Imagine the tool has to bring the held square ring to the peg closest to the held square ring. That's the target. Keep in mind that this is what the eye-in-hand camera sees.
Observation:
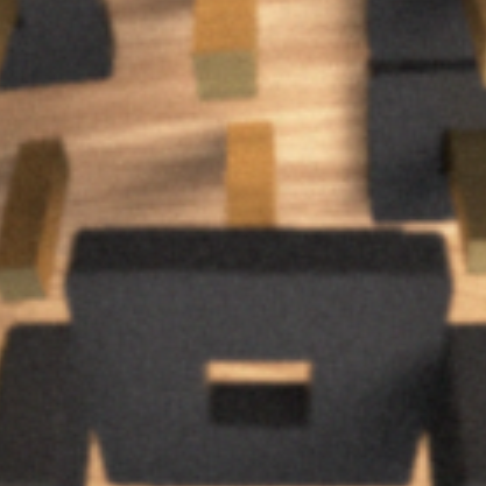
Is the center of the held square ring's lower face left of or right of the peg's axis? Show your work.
Leading end at (259, 348), peg at (225, 76)
Gap along the axis ≈ 45.3 mm
Pushed straight on, it lands at (259, 101)
Its miss has a component of 34.4 px right
Scale that way ≈ 6.93 px/mm
Offset = 34.4 / 6.93 = 5.0 mm
Answer: right
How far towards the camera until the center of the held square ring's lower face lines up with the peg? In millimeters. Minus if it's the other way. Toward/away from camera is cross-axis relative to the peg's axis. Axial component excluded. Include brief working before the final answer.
Leading end at (259, 348), peg at (225, 76)
Gap along the axis ≈ 45.3 mm
Pushed straight on, it lands at (259, 101)
Its miss has a component of 24.4 px away from the camera
Scale that way ≈ 5.39 px/mm
Offset = 24.4 / 5.39 = 4.5 mm
Answer: 4.5
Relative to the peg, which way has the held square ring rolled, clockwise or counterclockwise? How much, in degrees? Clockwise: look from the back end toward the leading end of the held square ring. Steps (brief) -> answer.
Across its leading end, its midline runs from (92, 347) to (425, 349)
Matched to the peg, that would run from (94, 356) to (427, 340)
So it's rolled about 5° clockwise
Answer: clockwise, 5°
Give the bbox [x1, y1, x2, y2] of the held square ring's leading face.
[69, 224, 449, 444]
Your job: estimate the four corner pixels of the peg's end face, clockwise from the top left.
(190, 54), (253, 50), (258, 98), (198, 102)
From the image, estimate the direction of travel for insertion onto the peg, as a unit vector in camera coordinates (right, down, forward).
[0.00, -0.82, 0.58]
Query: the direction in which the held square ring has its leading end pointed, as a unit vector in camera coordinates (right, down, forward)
[0.01, -0.79, 0.62]
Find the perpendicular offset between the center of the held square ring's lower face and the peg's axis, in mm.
6.7 mm
